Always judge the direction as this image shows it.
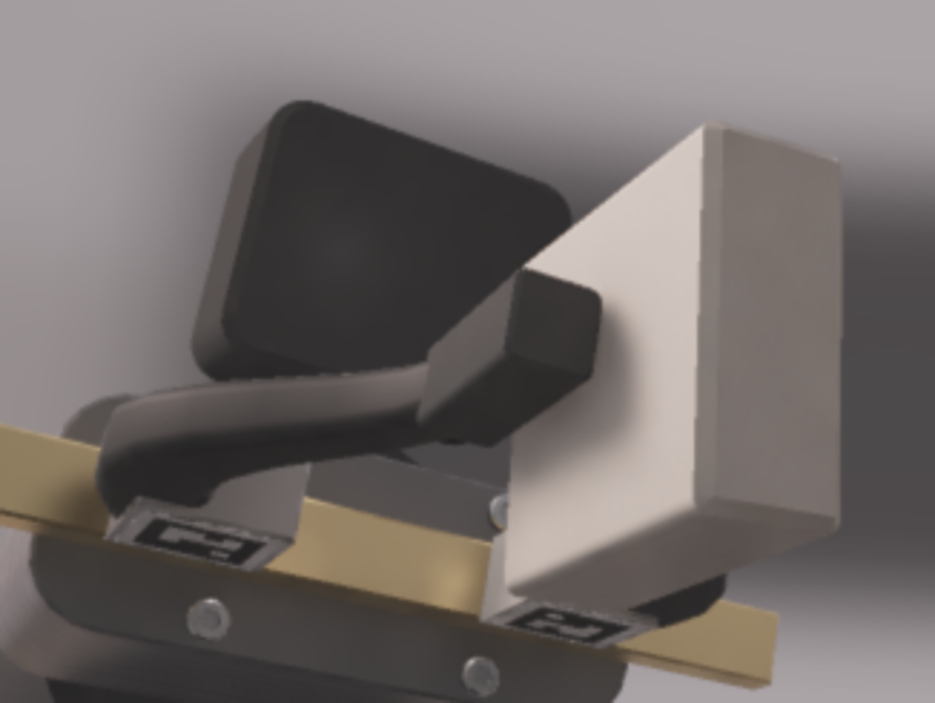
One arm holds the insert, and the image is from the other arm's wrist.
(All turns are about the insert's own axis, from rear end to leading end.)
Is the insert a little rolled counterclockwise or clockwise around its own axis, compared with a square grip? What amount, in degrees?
6° counterclockwise
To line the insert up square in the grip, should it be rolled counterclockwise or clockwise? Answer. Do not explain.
clockwise
